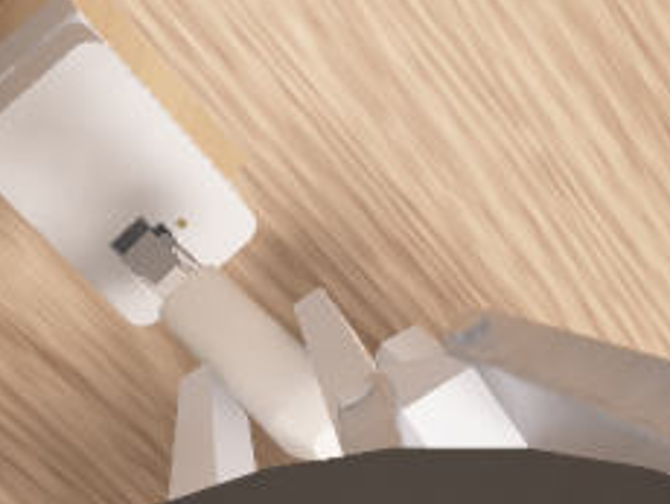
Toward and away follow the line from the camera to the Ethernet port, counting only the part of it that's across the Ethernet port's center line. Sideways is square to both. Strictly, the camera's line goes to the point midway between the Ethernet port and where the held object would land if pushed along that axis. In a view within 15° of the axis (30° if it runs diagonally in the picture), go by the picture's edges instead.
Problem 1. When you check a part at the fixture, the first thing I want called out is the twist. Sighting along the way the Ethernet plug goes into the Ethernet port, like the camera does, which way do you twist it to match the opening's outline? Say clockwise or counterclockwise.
counterclockwise
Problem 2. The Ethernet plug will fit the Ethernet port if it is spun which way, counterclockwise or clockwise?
counterclockwise
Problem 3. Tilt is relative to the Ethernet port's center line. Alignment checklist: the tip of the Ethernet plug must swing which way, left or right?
right
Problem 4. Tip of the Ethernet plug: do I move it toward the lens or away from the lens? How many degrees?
Away from the lens, 19°
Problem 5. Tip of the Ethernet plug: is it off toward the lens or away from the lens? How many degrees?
Toward the lens, 19°
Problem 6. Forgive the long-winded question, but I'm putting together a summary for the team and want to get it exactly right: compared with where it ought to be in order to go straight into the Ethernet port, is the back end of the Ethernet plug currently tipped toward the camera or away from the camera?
Away
